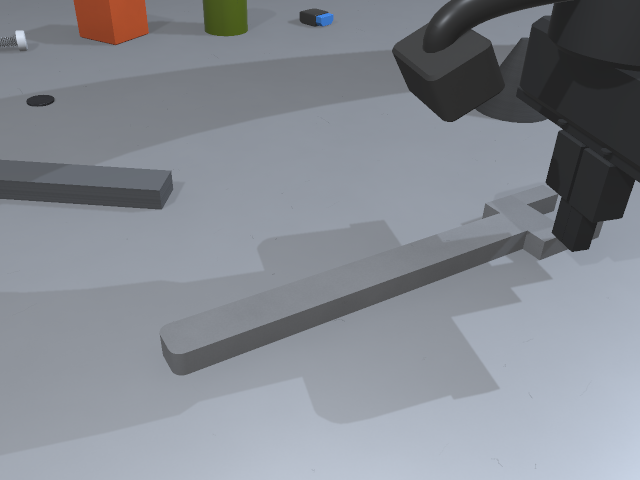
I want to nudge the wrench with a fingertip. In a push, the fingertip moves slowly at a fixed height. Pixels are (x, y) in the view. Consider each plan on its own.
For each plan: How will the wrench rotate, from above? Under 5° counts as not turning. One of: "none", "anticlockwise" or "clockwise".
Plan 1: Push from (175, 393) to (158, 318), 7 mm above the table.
clockwise
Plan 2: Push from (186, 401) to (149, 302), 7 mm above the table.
clockwise
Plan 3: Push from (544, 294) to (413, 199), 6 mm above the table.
anticlockwise
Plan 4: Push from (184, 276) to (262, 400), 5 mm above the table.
anticlockwise
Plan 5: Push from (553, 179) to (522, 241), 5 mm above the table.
clockwise
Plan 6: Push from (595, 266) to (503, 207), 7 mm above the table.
anticlockwise
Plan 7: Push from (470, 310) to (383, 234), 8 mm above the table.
clockwise
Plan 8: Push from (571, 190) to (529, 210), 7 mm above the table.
none
